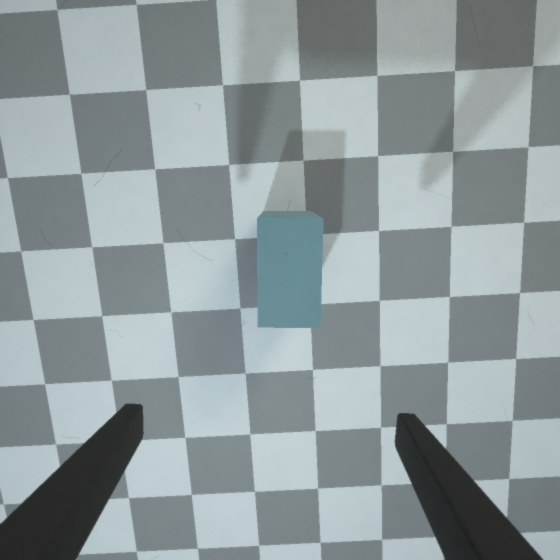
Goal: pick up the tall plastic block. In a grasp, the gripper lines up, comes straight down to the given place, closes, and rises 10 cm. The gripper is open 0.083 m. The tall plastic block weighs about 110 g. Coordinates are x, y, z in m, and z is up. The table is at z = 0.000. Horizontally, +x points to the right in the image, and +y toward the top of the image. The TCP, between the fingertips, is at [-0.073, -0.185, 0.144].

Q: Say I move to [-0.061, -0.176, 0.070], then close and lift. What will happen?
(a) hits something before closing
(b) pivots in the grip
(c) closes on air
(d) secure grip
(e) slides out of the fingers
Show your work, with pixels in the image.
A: Open fingertips: [214, 324] and [381, 330]
Their height above the table: 0.070 m
Way in: clear.
The fingers overlap it by 0.006 m from their tips.
Width at the pads: 0.030 m
Once gripped, the pads press on it head-on.
Weight: about 110 g
Center of mass: [288, 261], 0.025 m horizontally from the middle of where it's gripped
The pads can hold that.
Answer: d

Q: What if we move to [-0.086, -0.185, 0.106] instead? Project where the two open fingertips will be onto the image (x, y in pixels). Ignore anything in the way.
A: [140, 372] and [340, 379]

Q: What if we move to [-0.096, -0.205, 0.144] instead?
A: [77, 474] and [323, 482]
